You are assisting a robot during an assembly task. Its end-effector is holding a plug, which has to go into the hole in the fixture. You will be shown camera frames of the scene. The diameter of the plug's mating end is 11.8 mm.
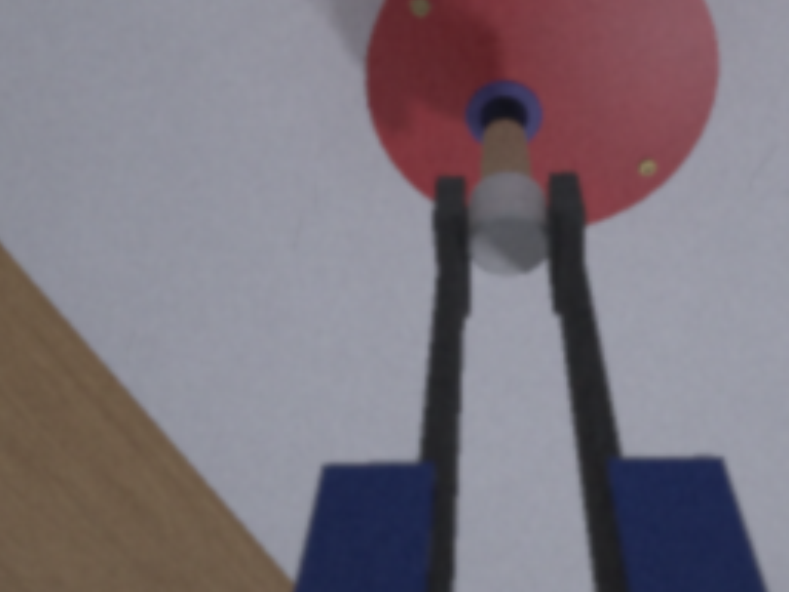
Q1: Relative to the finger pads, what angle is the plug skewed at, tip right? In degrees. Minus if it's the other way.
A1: 0
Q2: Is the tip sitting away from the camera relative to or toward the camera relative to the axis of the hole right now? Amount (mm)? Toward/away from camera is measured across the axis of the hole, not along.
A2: 3.3 mm away
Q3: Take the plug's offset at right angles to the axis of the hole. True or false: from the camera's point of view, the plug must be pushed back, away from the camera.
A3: False
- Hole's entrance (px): (503, 117)
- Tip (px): (504, 140)
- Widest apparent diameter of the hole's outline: 49 px
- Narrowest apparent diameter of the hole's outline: 44 px
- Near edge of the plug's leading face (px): (503, 120)
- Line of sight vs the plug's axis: 29 degrees
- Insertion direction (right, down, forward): [0.01, -0.50, 0.87]
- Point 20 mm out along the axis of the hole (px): (505, 156)
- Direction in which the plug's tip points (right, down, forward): [0.01, -0.50, 0.87]
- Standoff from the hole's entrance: 6.0 mm
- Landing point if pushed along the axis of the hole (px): (503, 129)
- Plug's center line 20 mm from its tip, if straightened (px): (506, 182)
